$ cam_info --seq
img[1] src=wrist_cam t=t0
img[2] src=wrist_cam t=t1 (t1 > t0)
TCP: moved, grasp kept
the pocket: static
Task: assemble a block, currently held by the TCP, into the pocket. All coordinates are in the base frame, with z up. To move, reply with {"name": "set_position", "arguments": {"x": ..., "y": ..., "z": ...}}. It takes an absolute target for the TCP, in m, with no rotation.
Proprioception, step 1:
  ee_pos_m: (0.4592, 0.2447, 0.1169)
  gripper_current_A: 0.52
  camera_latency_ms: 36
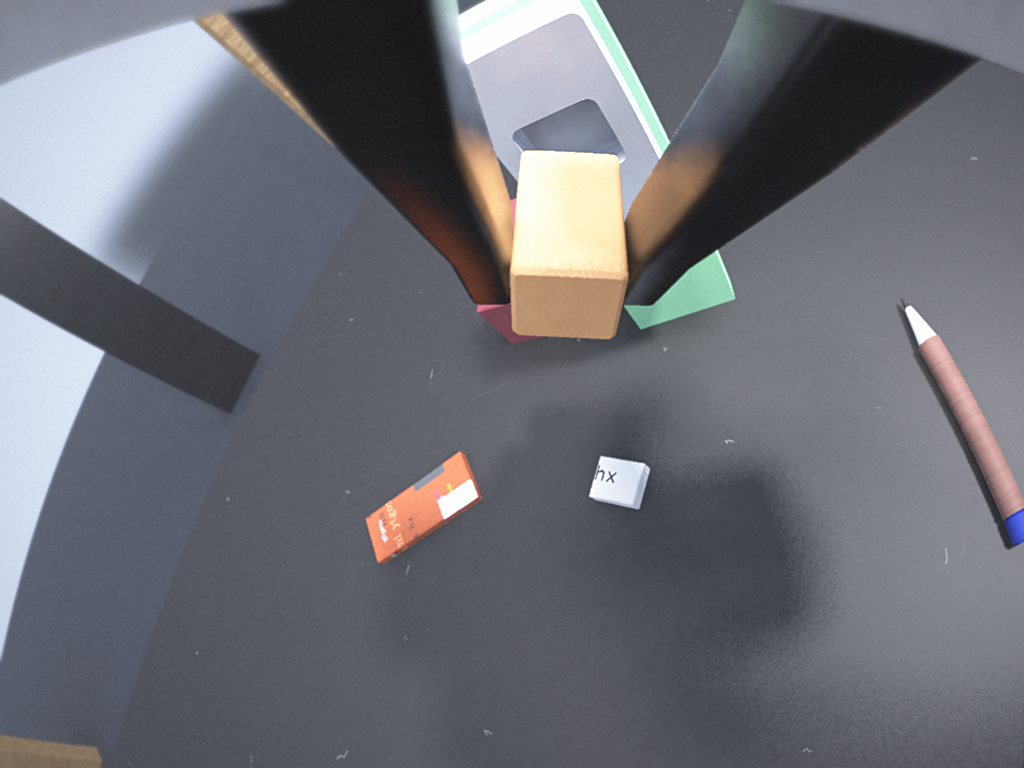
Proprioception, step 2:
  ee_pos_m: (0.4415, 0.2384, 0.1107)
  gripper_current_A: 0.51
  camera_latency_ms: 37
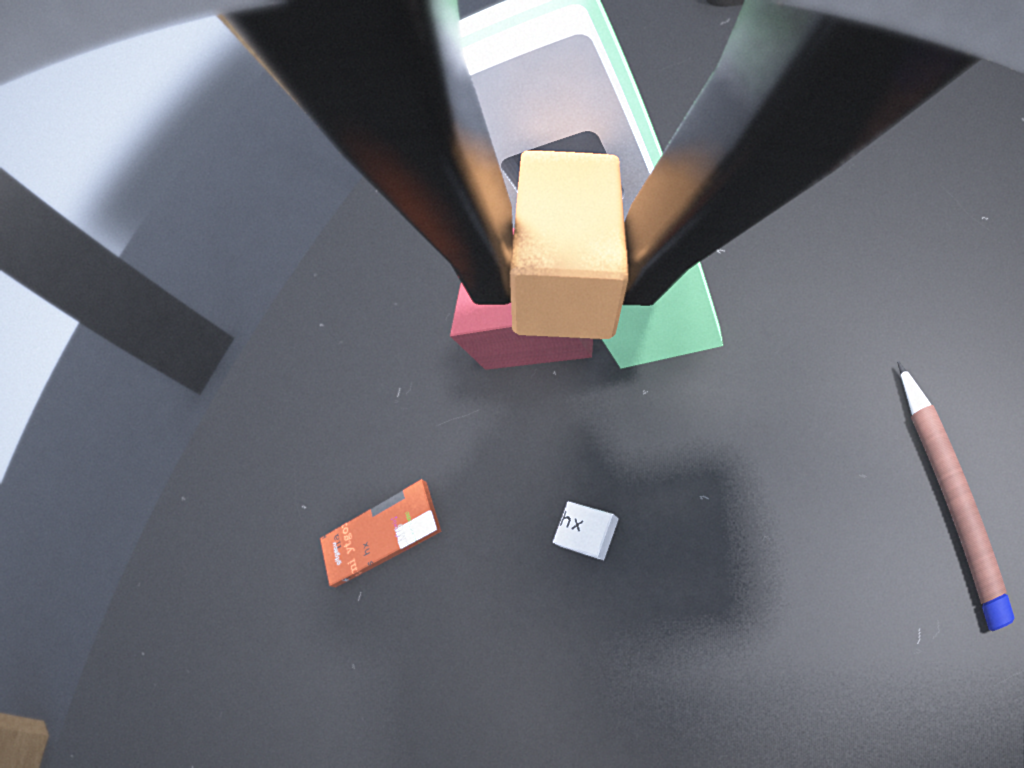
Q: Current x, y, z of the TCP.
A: (0.4415, 0.2384, 0.1107)
